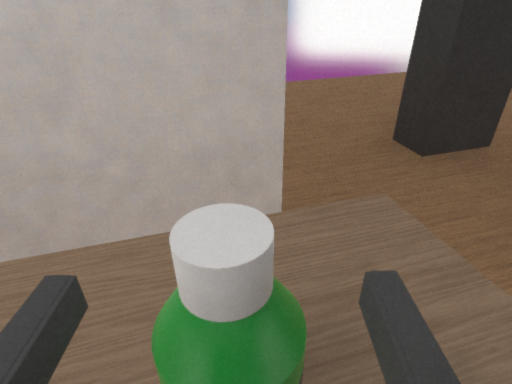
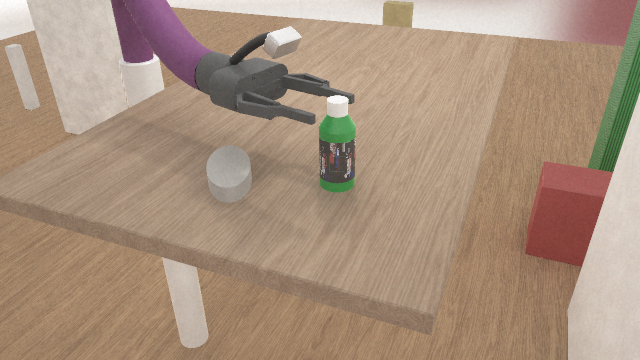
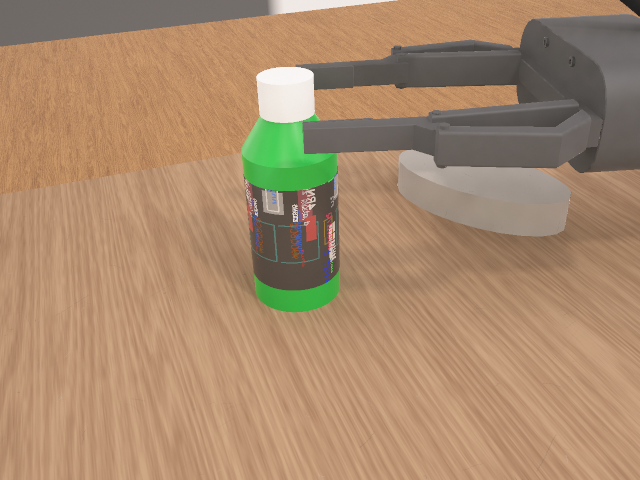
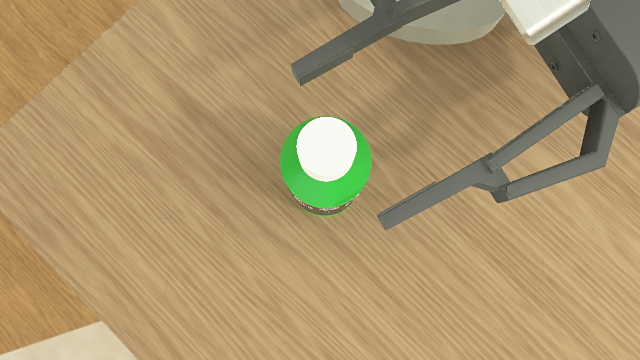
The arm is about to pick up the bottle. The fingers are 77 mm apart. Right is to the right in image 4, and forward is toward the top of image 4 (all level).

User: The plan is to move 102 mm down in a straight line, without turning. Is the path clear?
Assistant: No.
